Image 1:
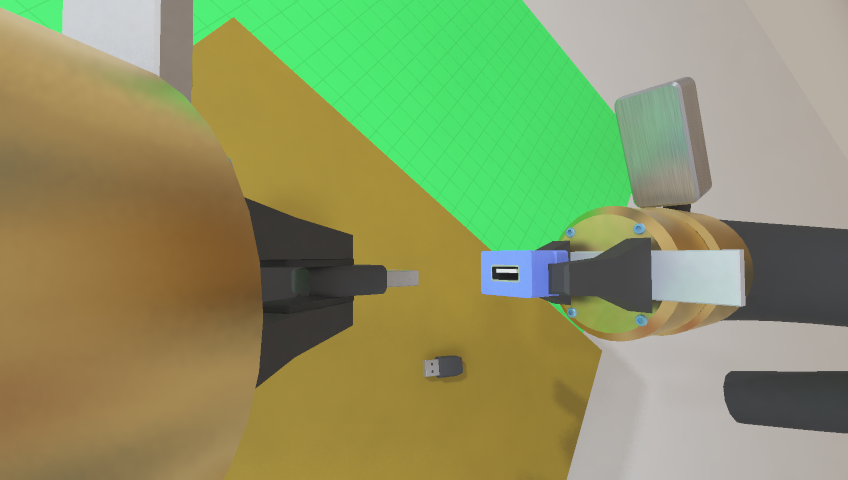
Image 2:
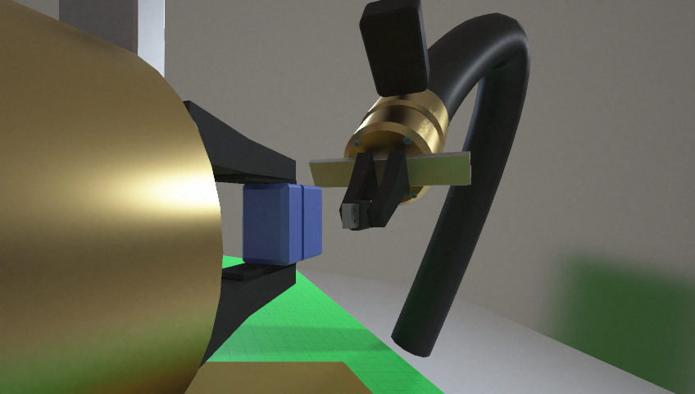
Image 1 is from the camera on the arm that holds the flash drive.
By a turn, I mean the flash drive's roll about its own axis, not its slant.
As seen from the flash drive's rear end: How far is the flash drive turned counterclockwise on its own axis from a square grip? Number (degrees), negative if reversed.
0
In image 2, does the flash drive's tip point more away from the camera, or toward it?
toward
